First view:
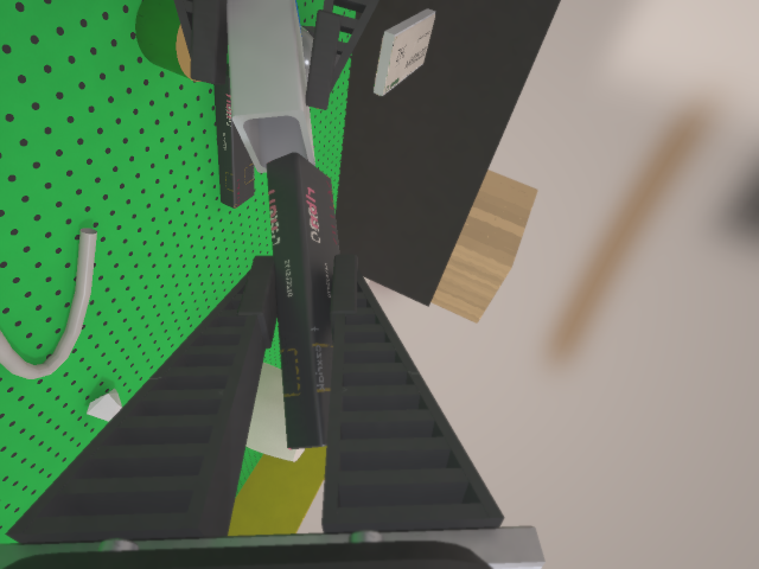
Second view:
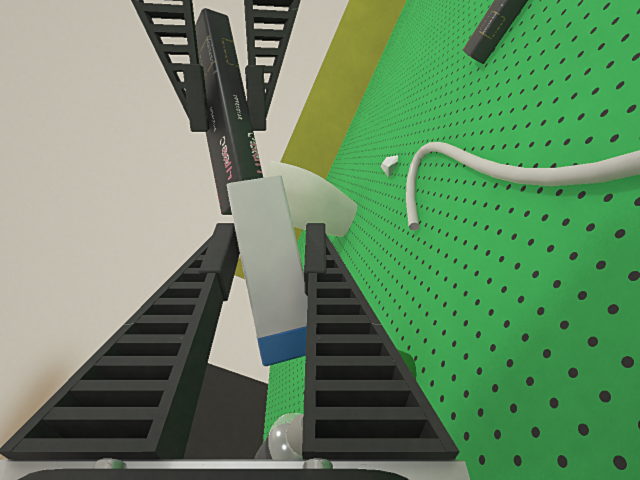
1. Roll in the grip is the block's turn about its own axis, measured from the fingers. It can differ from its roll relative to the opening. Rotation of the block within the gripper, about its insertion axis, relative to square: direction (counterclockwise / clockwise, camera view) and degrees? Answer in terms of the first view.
counterclockwise, 26°

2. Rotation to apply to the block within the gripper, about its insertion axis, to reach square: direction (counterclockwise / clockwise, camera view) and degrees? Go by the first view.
clockwise, 26°

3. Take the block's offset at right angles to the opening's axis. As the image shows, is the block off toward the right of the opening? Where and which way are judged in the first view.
Yes

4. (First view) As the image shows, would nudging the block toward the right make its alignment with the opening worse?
Yes

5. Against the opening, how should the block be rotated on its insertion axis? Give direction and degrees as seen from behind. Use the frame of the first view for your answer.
Clockwise 26°

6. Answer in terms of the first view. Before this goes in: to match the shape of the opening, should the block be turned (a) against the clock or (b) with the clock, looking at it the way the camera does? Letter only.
b

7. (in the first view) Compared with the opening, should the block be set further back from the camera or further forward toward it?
Further forward

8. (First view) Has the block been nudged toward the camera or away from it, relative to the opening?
Away from it

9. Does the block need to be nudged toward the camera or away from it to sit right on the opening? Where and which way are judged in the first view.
Toward it
